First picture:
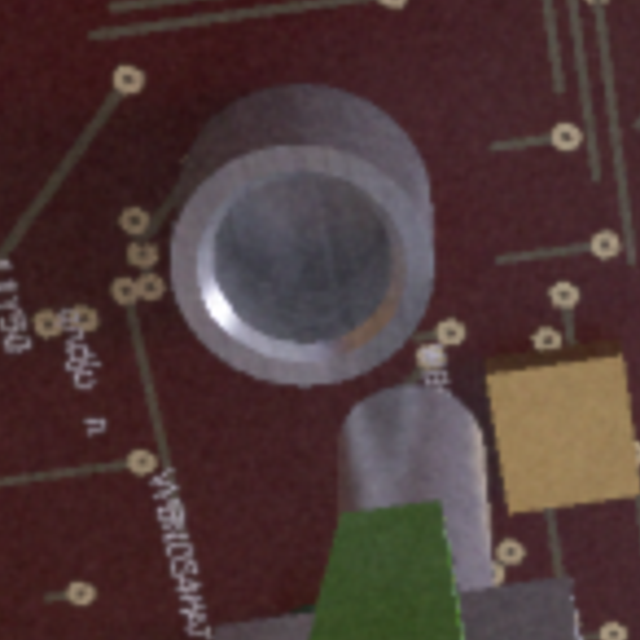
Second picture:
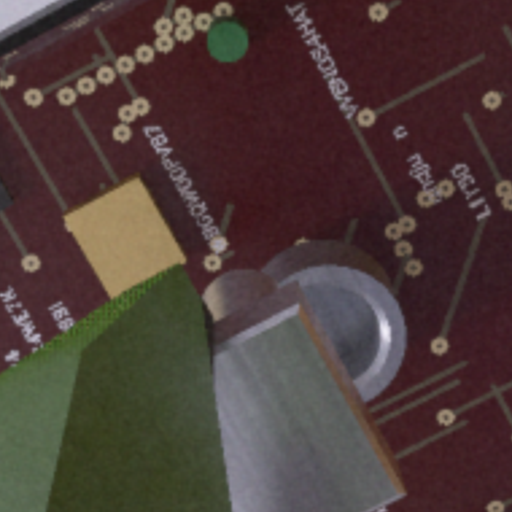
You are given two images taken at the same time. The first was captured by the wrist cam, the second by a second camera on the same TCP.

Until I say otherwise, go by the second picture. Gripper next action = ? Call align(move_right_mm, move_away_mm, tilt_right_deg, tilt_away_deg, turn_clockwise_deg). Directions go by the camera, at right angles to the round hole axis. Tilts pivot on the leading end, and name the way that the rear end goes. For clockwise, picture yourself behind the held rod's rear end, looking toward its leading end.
align(7.5, 6.6, 0, 1, 0)
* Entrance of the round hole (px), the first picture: (302, 267)
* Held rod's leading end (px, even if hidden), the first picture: (410, 444)
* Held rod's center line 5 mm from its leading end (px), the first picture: (411, 488)
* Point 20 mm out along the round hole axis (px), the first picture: (296, 433)
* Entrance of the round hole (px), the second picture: (328, 339)
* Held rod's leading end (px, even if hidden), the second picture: (244, 310)
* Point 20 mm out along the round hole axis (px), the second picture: (344, 416)
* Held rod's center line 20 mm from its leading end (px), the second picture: (248, 382)
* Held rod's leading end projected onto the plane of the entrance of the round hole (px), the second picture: (242, 287)
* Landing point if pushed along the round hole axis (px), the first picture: (408, 389)
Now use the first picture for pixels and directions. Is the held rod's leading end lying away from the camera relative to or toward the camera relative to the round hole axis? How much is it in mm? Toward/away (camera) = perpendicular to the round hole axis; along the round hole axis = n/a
Away, 7.8 mm
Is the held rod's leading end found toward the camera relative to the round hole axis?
No
